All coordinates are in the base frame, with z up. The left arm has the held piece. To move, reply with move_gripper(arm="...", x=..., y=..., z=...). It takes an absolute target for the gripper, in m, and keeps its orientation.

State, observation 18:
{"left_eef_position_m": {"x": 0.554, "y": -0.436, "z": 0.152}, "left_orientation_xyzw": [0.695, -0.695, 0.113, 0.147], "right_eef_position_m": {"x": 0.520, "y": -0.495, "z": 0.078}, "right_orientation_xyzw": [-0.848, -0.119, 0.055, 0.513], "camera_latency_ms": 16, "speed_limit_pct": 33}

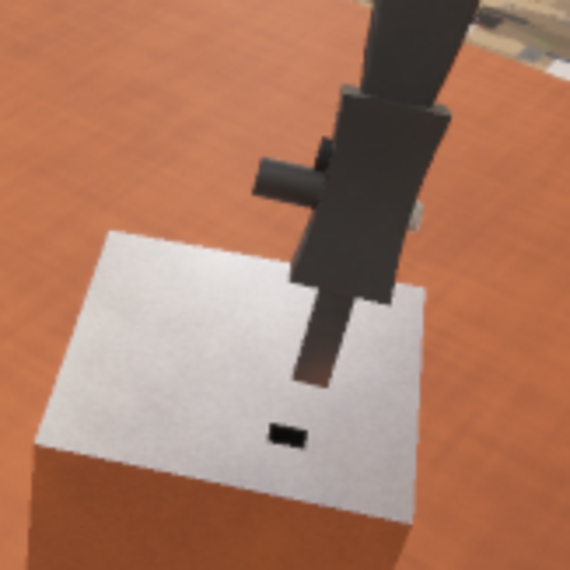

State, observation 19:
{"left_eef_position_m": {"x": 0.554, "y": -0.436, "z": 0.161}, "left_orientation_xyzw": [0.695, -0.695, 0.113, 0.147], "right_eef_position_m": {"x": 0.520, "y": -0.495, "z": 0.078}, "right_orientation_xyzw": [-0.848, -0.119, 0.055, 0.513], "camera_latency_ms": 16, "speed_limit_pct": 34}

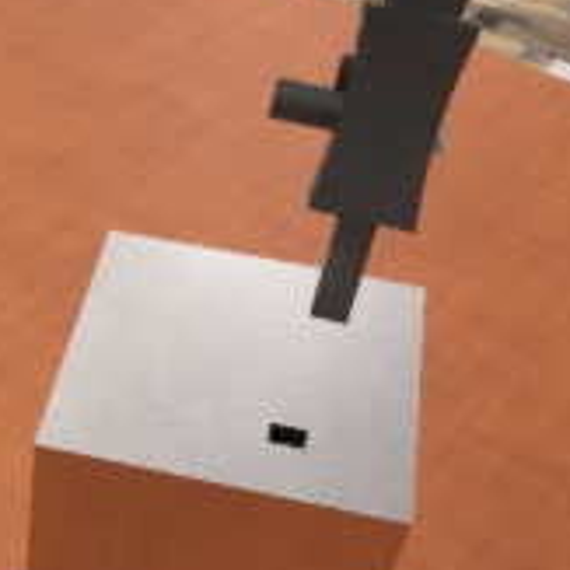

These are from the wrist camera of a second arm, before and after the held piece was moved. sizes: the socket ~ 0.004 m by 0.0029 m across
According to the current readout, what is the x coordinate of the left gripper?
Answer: 0.554 m
